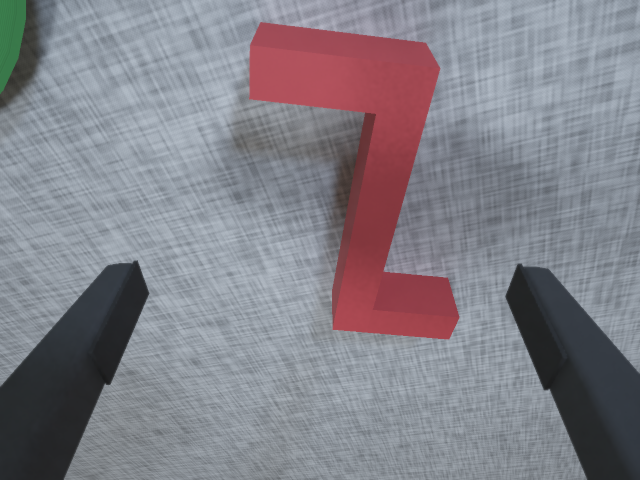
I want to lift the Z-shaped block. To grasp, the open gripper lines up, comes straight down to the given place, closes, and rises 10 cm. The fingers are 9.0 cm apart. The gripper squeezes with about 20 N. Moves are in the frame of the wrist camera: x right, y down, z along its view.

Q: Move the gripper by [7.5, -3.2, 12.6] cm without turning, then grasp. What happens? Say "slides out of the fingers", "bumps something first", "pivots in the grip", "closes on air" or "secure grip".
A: bumps something first

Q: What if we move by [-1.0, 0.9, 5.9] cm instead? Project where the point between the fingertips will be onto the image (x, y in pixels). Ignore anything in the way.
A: [296, 288]

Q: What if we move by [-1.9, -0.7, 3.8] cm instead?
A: [268, 247]

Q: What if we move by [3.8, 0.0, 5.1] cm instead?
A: [429, 266]

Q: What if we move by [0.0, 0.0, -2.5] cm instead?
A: [328, 289]

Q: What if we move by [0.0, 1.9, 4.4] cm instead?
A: [324, 321]

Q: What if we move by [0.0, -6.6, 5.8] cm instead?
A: [324, 89]

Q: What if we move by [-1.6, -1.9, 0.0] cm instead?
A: [259, 199]

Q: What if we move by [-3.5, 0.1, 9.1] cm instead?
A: [245, 262]
